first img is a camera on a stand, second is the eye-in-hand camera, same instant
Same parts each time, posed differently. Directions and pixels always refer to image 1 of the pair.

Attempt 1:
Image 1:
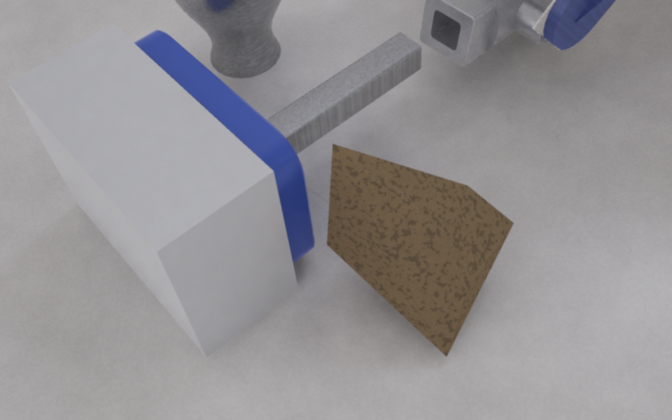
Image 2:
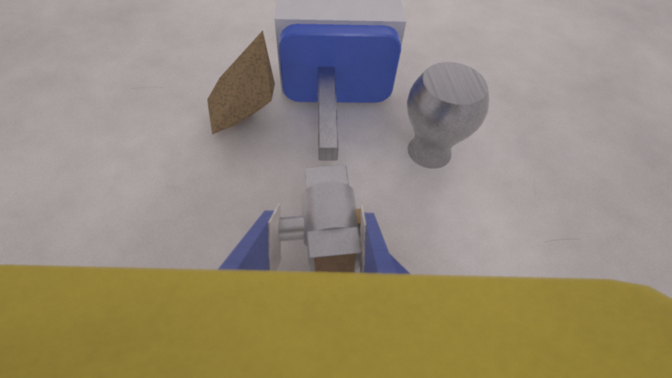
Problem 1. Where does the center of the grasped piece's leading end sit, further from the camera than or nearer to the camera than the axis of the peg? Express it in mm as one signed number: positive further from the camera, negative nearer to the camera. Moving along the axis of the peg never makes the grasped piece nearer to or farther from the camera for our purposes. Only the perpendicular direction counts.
-1.2
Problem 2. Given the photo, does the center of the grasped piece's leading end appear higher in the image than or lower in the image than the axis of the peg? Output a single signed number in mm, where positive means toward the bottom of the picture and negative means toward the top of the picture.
0.8
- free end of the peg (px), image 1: (410, 50)
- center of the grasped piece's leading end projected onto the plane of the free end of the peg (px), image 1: (413, 51)

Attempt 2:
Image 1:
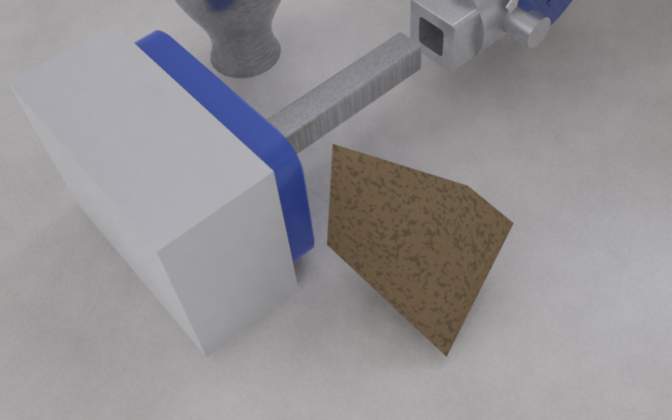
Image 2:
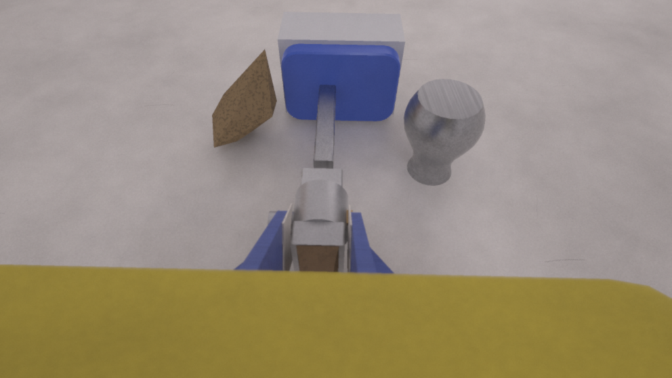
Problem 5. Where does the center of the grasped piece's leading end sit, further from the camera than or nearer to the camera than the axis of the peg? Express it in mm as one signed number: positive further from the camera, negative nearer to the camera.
0.0
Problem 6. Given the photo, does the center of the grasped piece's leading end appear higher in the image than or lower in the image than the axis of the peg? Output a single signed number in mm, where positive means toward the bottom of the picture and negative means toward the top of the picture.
0.0
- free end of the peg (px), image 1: (410, 50)
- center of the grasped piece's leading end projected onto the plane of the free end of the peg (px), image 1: (410, 50)
